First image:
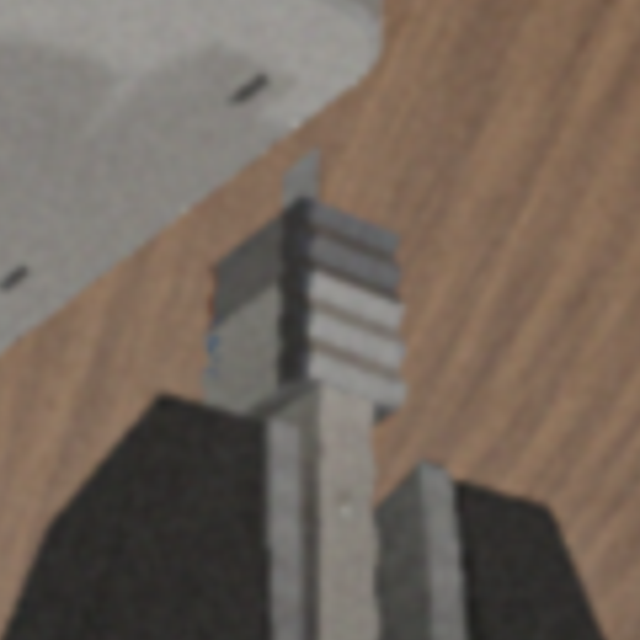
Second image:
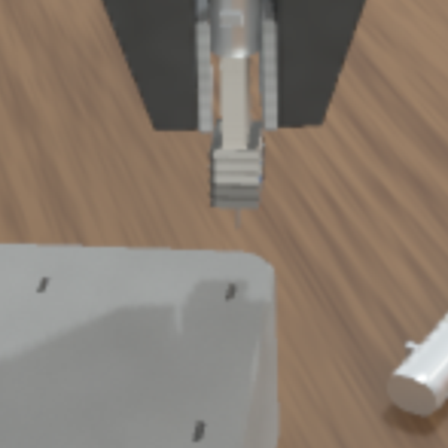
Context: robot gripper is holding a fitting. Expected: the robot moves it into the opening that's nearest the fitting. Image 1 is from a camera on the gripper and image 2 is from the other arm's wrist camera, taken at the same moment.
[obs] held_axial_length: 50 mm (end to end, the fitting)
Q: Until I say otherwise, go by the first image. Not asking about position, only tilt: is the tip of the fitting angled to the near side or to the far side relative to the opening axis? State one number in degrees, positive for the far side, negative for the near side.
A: -1
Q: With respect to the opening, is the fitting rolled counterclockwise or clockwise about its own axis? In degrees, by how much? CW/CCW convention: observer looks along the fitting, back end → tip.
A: Can't tell exactly from this view: somewhere between 12° clockwise and 25° counterclockwise. I'd look again from closer, or from another side.
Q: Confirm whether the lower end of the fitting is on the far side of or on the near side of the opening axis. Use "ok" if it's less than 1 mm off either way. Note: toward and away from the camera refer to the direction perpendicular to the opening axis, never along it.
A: near side
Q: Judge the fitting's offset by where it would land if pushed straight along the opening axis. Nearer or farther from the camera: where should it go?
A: farther
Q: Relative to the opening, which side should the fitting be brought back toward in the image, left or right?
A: Left
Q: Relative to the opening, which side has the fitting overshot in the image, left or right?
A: Right
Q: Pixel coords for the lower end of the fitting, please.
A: x=304, y=161
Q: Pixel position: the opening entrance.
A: x=249, y=90
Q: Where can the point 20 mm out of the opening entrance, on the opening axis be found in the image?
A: x=229, y=379
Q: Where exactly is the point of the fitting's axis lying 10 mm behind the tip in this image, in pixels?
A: x=302, y=315
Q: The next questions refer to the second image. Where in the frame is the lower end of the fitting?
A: x=238, y=223
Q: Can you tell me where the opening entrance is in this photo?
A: x=231, y=291
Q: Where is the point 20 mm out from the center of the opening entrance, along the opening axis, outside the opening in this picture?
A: x=227, y=181
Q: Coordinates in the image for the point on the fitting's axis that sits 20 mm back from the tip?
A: x=236, y=111
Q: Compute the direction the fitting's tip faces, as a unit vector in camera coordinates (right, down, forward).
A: [-0.01, 0.87, 0.49]
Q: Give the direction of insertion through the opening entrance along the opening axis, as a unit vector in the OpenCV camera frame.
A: [0.01, 0.87, 0.49]
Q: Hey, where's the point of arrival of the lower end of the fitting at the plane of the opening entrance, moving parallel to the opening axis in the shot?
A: x=239, y=268
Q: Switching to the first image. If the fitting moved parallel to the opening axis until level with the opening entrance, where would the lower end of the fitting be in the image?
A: x=308, y=51
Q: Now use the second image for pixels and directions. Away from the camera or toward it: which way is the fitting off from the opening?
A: away
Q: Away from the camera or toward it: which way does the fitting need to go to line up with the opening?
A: toward
